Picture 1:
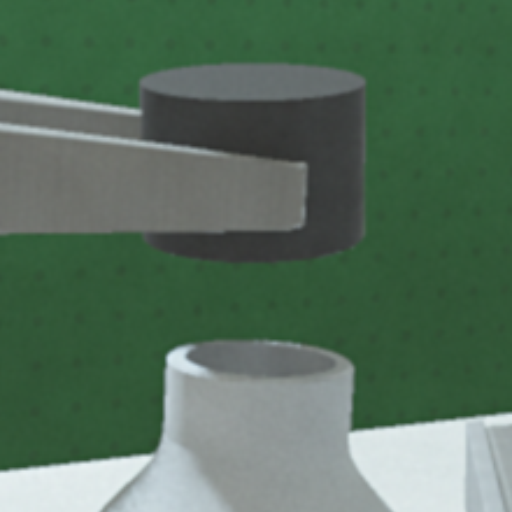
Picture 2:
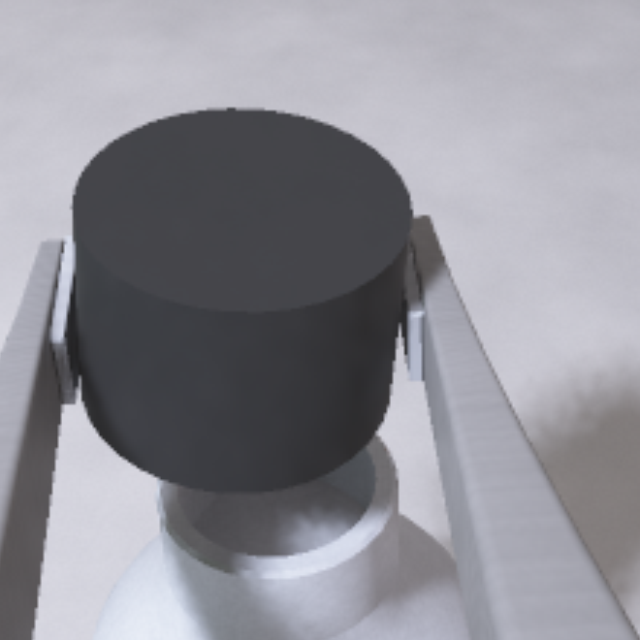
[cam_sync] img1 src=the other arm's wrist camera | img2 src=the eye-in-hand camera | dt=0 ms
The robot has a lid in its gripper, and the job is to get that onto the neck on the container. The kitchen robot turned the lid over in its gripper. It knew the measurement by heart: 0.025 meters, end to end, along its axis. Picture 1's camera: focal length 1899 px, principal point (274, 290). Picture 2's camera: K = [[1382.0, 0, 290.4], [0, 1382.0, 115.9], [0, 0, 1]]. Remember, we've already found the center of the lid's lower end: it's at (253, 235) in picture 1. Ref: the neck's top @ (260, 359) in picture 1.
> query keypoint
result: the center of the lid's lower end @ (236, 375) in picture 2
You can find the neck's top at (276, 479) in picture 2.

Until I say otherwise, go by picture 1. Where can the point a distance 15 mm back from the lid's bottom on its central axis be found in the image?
(252, 143)
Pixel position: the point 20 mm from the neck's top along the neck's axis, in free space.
(266, 236)
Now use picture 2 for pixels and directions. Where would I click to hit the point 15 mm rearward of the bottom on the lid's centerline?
(240, 274)
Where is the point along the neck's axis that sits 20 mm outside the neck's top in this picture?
(267, 354)
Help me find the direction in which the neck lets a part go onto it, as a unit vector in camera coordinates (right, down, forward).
[0.05, 0.86, 0.51]
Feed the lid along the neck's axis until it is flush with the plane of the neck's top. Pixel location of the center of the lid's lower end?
(247, 497)
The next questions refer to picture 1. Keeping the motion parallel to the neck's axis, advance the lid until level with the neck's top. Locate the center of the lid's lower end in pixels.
(247, 353)
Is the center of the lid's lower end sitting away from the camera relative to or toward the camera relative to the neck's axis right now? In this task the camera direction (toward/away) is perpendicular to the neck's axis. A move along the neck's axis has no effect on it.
away
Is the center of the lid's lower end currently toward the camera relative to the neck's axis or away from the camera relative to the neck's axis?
away
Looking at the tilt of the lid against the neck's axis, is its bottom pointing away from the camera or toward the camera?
away
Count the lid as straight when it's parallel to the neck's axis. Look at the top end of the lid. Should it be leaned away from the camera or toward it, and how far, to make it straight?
Away from the camera, 5 degrees
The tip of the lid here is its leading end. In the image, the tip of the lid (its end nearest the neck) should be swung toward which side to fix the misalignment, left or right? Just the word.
left
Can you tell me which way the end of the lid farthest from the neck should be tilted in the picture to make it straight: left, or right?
Right
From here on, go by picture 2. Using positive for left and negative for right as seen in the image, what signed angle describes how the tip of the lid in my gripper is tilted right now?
6°
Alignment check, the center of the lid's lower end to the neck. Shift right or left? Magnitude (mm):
4 mm right
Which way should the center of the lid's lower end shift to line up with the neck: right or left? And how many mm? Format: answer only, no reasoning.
4 mm right
